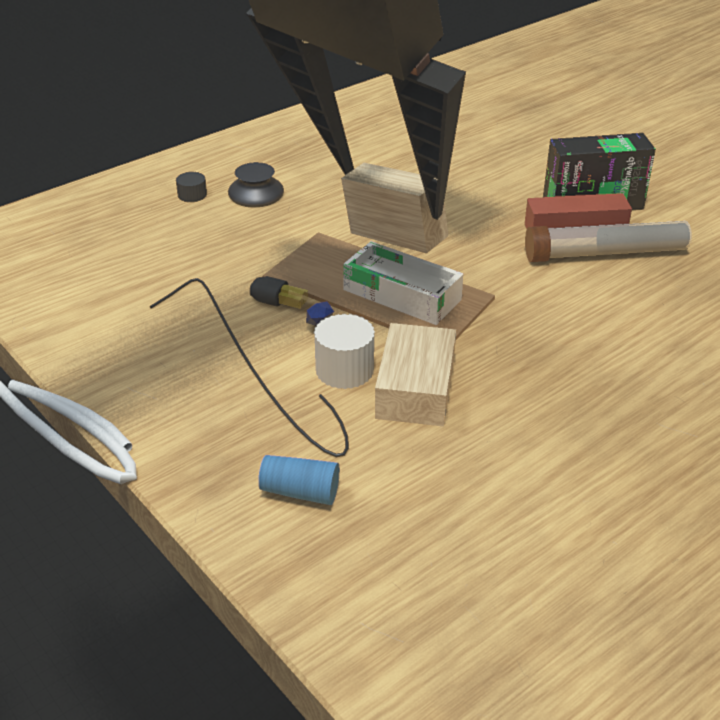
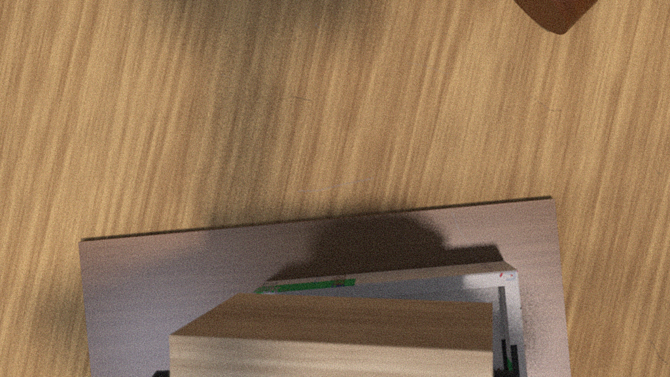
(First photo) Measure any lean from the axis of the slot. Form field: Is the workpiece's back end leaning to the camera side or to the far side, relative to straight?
The back end leans 2.7° to the far side.

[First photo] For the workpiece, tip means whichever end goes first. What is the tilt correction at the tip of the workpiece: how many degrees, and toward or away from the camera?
2.7° away from the camera

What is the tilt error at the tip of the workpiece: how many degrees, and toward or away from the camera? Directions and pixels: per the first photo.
2.7° toward the camera

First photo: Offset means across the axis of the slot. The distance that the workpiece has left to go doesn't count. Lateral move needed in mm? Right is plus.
3.2 mm

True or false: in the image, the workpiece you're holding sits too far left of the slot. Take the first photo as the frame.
True

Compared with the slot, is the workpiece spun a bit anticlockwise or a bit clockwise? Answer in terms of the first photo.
clockwise

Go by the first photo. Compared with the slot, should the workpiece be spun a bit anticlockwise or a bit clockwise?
anticlockwise

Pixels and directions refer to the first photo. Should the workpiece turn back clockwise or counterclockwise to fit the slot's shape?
counterclockwise

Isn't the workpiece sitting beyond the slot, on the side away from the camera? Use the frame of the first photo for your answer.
Yes

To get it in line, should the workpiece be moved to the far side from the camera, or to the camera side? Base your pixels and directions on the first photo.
To the camera side, 6.9 mm.

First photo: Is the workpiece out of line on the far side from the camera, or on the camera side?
On the far side from the camera, 6.9 mm.

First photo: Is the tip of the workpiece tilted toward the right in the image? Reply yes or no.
yes

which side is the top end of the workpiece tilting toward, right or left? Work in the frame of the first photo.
left

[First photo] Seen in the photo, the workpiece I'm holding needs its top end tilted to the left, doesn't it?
No
